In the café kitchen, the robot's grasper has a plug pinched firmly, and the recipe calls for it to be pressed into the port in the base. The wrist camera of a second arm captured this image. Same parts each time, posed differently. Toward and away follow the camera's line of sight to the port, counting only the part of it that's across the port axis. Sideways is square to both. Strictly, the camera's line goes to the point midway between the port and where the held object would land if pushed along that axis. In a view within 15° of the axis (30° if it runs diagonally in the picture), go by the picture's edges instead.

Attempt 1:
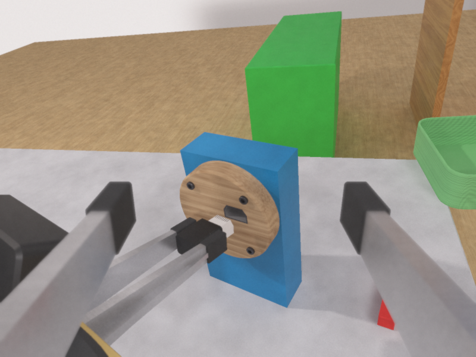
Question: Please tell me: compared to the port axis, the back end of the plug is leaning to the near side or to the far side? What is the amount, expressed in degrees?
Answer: near side, 4°
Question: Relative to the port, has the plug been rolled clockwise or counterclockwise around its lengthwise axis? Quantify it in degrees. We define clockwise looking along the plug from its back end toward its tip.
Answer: counterclockwise, 1°
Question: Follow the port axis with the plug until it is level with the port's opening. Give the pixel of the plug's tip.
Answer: (232, 214)

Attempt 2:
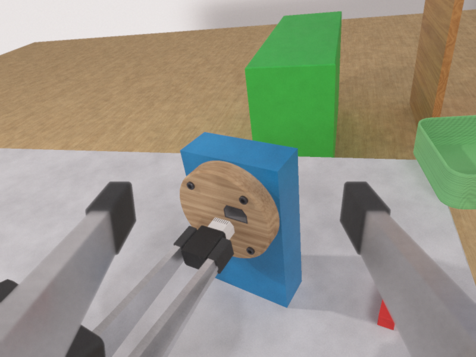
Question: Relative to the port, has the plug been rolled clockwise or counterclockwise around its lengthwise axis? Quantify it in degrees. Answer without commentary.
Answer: clockwise, 1°
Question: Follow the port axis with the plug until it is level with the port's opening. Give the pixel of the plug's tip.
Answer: (231, 214)

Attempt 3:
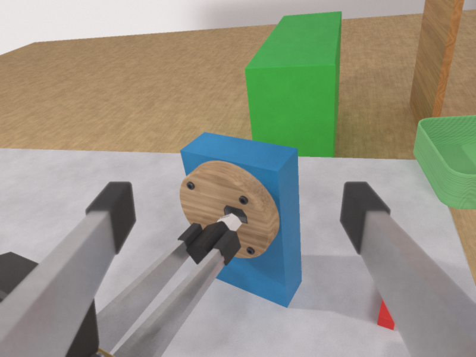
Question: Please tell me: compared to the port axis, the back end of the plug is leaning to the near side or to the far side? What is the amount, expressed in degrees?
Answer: 0°
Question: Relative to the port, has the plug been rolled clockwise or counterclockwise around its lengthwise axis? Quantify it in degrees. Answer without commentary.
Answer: counterclockwise, 33°
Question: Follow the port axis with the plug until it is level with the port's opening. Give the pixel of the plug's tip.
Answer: (236, 213)

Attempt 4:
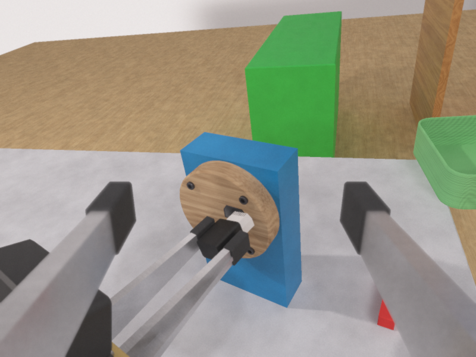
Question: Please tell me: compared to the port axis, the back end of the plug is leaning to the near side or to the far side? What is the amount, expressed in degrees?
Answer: far side, 4°
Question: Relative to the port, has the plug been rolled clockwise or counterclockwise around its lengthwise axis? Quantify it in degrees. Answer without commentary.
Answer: counterclockwise, 14°
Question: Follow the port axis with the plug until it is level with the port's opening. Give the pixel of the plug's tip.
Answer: (244, 215)

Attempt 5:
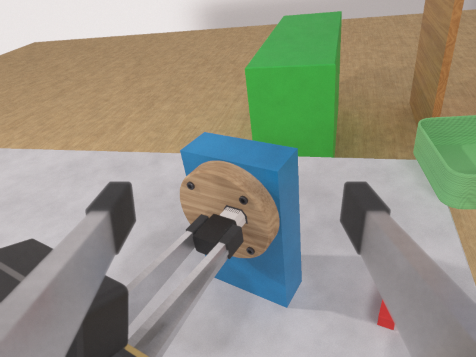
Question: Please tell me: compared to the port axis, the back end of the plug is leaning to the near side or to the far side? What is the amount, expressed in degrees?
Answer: 0°
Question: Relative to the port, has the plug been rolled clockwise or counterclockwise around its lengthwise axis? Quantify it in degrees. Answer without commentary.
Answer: 0°
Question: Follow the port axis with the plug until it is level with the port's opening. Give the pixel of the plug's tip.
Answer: (235, 213)
